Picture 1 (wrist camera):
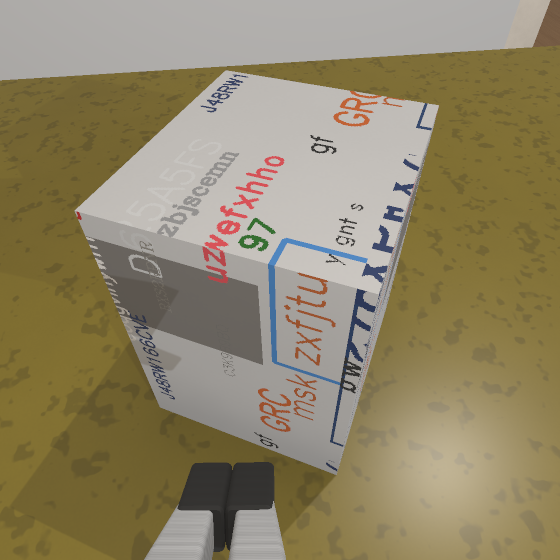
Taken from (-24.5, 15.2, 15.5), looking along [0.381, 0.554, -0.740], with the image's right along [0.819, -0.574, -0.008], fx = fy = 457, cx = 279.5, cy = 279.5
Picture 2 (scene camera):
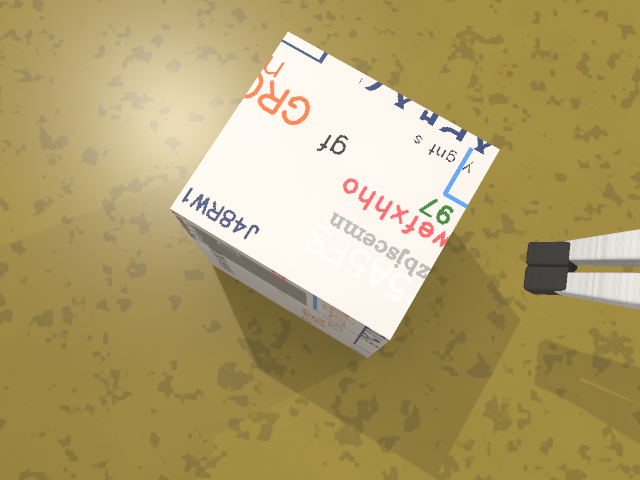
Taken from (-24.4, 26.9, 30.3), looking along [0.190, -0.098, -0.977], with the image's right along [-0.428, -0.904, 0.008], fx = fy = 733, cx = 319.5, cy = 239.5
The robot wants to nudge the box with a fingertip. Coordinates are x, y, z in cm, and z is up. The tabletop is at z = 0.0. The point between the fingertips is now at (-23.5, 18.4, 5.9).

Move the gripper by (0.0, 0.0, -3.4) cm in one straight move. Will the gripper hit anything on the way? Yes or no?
No
